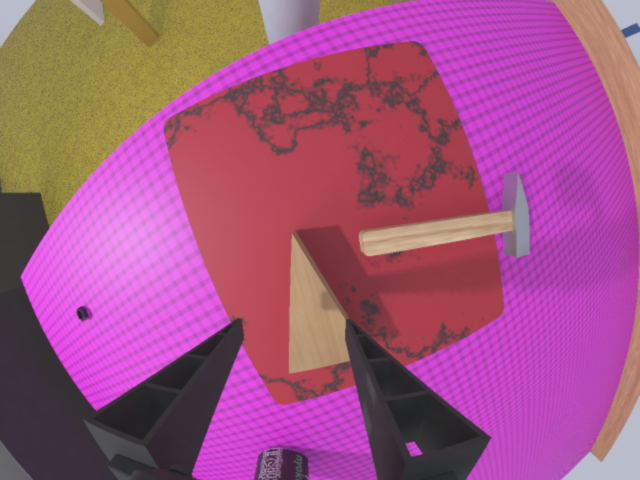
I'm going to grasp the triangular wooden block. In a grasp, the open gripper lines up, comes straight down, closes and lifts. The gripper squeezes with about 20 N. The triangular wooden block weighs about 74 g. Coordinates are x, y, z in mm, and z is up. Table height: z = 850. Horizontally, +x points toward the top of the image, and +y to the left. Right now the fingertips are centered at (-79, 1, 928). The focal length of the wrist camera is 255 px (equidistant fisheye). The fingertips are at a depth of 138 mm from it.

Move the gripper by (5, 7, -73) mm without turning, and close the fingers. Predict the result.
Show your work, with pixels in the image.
Open fingertips: (255, 284) and (325, 285)
Their height above the table: 5 mm
Way in: a finger hits the triangular wooden block at (330, 304).
Answer: A finger hits the triangular wooden block on the way in.

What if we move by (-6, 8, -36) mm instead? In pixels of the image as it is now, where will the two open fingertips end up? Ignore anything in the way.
(245, 313) and (327, 314)

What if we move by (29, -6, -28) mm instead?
(259, 269) and (350, 269)

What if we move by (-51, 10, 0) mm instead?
(237, 393) and (326, 396)

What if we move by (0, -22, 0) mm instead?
(281, 329) and (383, 327)
